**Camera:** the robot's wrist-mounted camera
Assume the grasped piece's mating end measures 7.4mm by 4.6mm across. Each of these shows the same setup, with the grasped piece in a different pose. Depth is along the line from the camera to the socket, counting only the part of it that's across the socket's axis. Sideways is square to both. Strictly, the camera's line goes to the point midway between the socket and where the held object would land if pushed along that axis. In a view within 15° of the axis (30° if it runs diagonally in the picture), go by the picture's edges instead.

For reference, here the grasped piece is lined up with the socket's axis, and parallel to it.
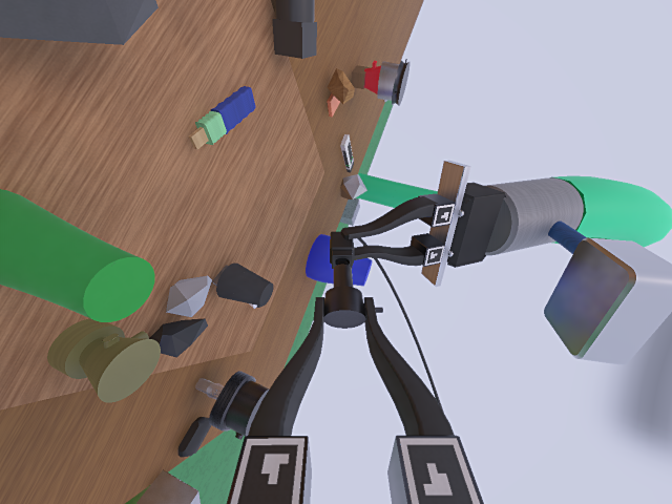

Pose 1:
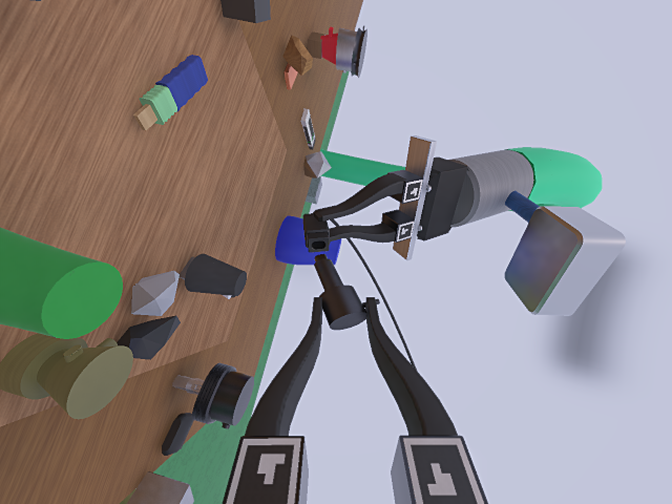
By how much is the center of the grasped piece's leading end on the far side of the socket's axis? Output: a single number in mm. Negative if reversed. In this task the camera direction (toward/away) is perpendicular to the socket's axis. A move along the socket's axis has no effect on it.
3
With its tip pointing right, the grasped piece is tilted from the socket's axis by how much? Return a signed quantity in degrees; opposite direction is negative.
-10
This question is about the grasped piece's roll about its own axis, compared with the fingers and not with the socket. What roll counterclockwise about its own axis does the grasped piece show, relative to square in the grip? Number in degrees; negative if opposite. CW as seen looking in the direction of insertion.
-2

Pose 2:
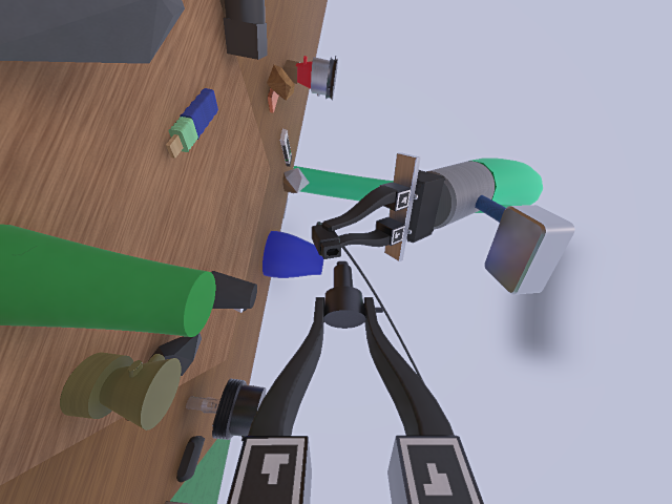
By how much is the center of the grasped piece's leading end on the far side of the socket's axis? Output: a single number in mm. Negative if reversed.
-4
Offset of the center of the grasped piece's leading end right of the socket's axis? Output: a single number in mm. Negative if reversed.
2
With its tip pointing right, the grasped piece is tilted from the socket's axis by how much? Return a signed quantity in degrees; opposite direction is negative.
15

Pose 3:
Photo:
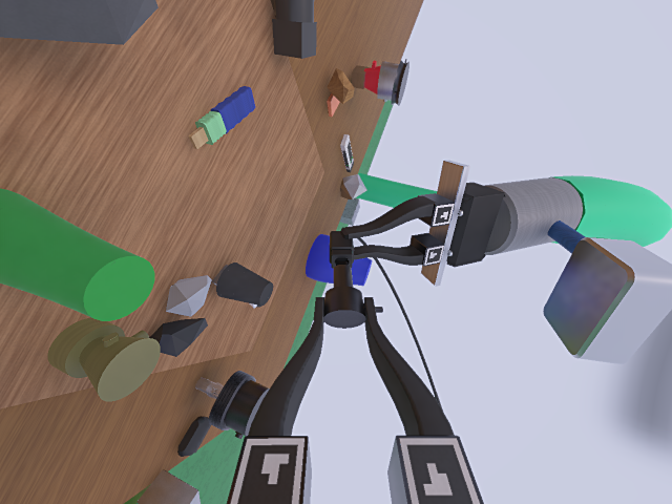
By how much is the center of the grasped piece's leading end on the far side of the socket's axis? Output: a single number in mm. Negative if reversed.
0
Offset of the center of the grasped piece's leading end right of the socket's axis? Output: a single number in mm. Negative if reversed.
0
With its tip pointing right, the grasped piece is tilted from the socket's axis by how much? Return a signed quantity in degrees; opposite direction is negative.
0
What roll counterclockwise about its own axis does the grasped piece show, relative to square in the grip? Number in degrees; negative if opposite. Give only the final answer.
0
